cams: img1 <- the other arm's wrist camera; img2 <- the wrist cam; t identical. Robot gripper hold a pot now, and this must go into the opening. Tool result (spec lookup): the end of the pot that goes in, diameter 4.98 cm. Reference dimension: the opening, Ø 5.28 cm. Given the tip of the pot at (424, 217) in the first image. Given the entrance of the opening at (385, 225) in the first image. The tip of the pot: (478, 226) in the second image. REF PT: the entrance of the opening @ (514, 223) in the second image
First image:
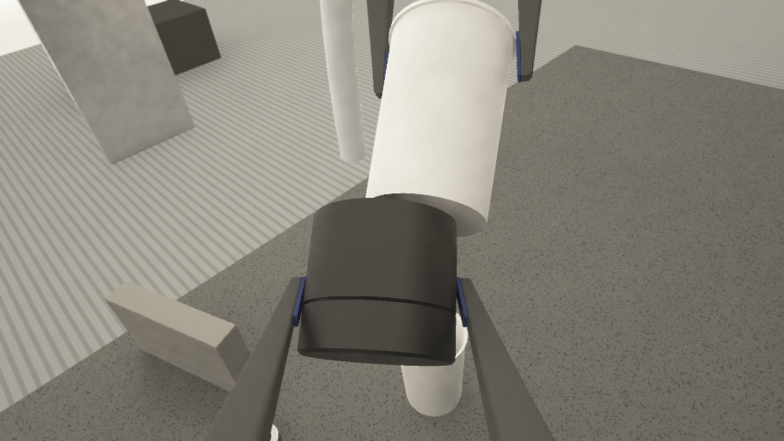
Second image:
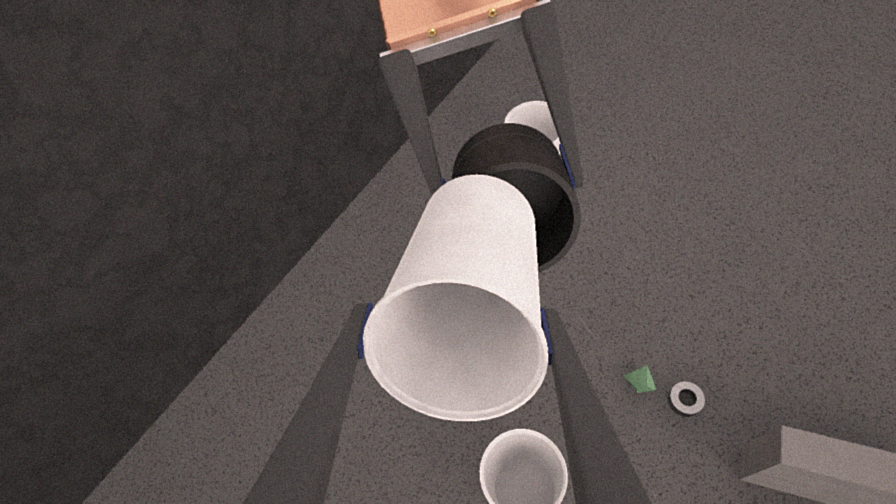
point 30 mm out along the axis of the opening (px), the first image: (390, 160)
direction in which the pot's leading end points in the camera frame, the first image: [-0.17, 0.94, -0.31]
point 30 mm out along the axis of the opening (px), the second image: (520, 258)
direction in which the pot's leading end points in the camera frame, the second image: [0.14, -0.52, 0.84]
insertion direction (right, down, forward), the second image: [0.03, -0.52, 0.85]
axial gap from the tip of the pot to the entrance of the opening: 0.0029 m
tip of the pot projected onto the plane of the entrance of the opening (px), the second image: (478, 223)
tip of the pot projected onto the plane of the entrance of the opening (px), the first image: (424, 224)
